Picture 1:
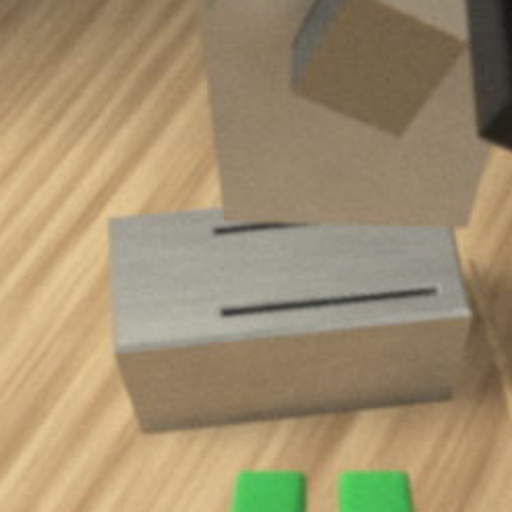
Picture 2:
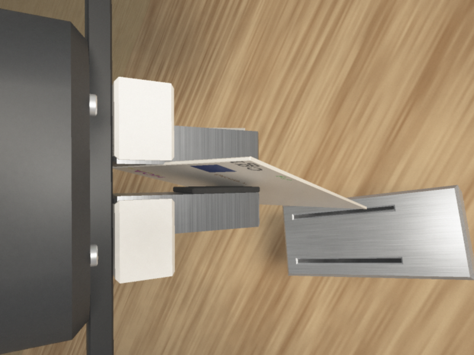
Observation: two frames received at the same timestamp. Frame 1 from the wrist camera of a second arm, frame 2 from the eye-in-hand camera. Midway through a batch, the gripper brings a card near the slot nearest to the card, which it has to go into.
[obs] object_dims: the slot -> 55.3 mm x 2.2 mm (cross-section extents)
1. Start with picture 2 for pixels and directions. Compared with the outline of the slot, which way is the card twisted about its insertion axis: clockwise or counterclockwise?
It's twisted clockwise.

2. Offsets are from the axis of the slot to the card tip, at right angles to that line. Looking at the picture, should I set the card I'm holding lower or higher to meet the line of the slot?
lower

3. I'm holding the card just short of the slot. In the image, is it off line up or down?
up

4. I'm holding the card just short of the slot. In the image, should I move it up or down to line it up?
down

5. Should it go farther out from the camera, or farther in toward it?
Farther in toward the camera, 3.3 mm.

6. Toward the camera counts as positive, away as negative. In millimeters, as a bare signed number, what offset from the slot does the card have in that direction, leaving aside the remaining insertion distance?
-3.3

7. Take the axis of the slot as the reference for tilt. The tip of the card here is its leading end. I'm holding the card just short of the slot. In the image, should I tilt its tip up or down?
Up
